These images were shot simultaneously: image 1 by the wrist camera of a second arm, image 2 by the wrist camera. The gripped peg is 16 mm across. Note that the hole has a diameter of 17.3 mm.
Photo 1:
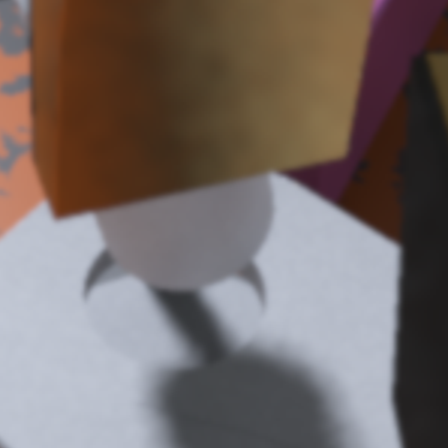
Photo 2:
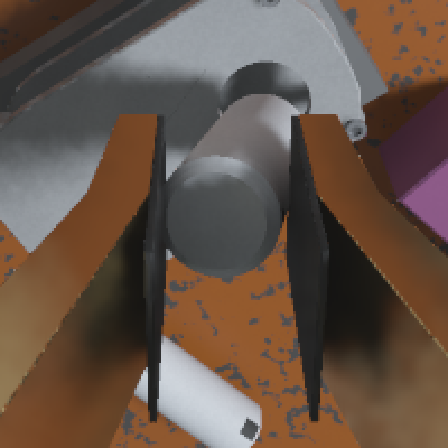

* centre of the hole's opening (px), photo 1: [174, 294]
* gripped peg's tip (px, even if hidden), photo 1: [188, 216]
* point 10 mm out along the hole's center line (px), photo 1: [178, 225]
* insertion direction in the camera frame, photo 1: [-0.01, 0.72, 0.69]
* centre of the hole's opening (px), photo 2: [264, 104]
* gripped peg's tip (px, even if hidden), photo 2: [263, 137]
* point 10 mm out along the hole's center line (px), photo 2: [268, 128]
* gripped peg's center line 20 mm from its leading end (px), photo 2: [246, 166]
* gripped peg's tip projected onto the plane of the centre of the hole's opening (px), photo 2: [259, 107]
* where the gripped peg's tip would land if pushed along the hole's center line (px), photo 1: [183, 300]
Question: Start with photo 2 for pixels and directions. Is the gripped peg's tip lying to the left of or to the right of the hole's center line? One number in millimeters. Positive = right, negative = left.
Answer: -1.0
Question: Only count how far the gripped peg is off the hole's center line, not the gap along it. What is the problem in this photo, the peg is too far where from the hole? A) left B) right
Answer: A
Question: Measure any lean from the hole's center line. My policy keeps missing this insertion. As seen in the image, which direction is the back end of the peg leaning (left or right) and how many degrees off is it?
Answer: Left, 9 degrees
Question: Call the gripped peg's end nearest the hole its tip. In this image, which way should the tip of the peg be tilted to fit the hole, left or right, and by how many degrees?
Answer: Left, 9 degrees
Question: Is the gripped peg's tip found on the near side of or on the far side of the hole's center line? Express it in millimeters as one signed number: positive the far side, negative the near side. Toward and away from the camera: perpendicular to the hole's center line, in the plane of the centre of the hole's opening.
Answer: 0.4
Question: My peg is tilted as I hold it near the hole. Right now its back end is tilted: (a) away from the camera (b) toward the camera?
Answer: b
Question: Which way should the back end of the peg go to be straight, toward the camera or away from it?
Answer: Away from the camera, by 15°.
